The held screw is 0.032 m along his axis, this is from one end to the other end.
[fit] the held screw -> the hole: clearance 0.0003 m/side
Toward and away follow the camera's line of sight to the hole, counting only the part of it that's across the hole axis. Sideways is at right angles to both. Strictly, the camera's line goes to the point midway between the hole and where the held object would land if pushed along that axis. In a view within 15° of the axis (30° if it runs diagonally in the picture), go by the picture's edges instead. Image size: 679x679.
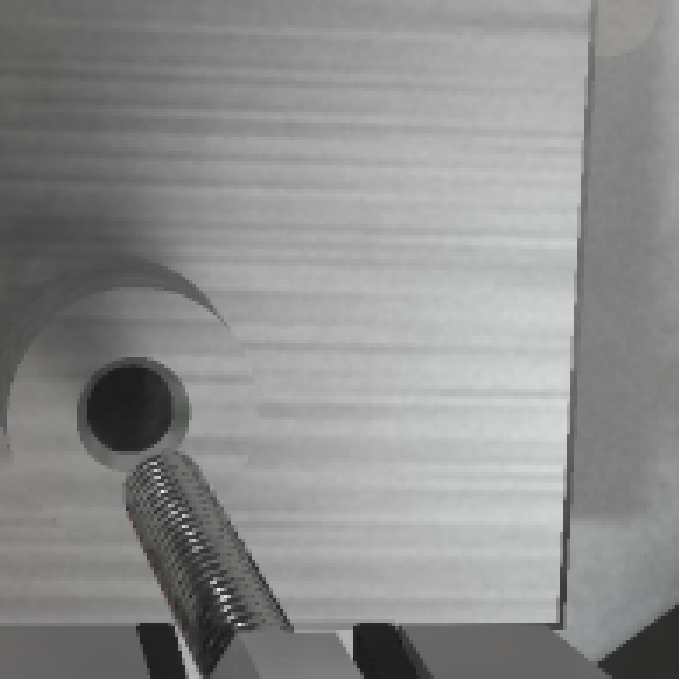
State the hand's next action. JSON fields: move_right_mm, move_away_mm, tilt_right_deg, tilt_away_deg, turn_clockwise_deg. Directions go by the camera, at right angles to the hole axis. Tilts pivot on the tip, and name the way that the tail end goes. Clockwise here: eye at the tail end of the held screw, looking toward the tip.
{"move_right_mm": 0.5, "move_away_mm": -0.9, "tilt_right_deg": 0, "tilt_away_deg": 0, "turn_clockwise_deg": 0}
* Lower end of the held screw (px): (164, 491)
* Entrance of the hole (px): (133, 414)
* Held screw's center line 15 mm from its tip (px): (225, 609)
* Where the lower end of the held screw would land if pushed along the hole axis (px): (132, 428)
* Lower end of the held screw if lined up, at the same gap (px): (165, 476)
